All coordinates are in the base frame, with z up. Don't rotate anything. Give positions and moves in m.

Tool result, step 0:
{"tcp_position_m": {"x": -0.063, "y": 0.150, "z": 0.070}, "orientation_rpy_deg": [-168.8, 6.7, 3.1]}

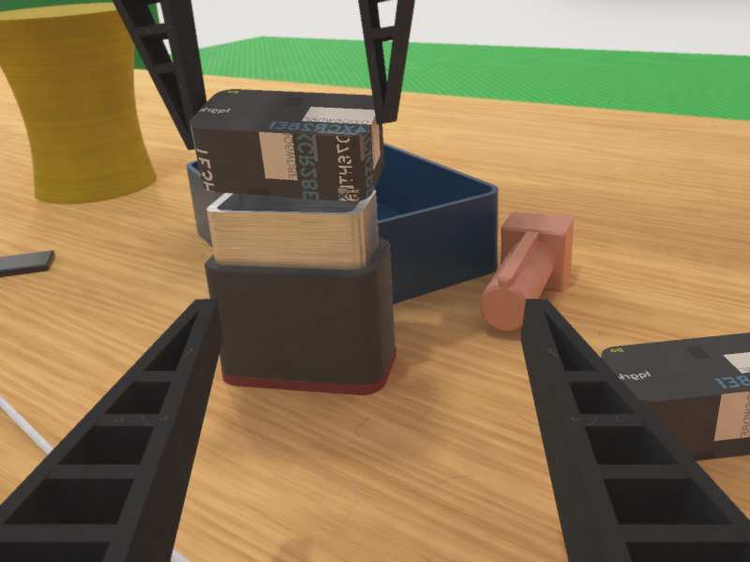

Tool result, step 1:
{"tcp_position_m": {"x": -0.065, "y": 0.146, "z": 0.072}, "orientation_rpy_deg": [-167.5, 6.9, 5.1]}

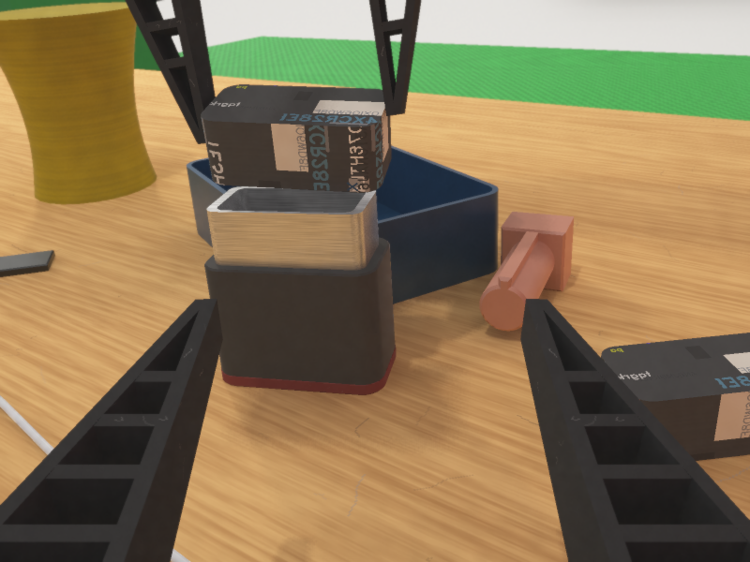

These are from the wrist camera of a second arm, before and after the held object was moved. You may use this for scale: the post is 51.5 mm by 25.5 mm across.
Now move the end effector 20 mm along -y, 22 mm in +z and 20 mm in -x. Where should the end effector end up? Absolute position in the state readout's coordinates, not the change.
{"x": -0.085, "y": 0.126, "z": 0.094}
